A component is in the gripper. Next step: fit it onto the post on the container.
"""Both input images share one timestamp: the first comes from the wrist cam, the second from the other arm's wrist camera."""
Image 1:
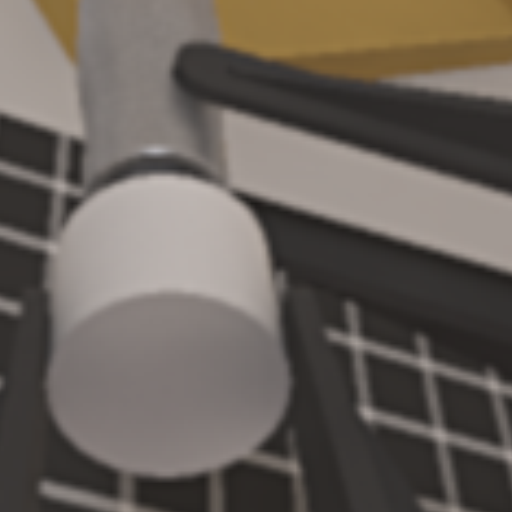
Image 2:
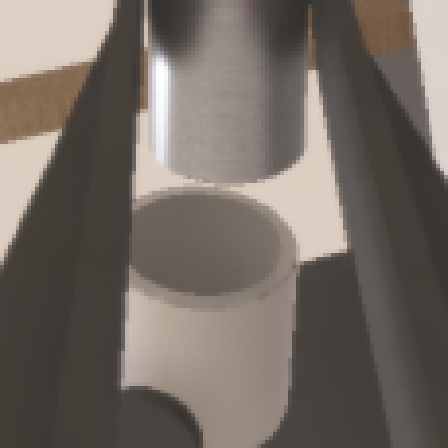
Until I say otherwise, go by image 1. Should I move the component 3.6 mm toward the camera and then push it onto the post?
Not yet. That move goes the wrong way. Swing the component's tail end 3° away from the camera, pivoting on its leading end. Move the component 3.6 mm away from the camera. Then slide it straight on.
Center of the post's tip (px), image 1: (157, 212)
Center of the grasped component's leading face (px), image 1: (161, 262)
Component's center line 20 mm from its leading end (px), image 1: (167, 372)
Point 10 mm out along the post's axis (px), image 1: (159, 258)
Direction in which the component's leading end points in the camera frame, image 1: [0.02, -0.47, 0.88]
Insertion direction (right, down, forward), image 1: [0.01, -0.51, 0.86]
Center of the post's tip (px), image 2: (226, 142)
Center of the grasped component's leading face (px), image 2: (200, 240)
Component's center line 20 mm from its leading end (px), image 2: (194, 368)
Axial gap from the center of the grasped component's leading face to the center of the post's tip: 15.1 mm
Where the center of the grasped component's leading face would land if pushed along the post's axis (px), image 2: (201, 138)
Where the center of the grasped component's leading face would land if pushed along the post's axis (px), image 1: (157, 191)
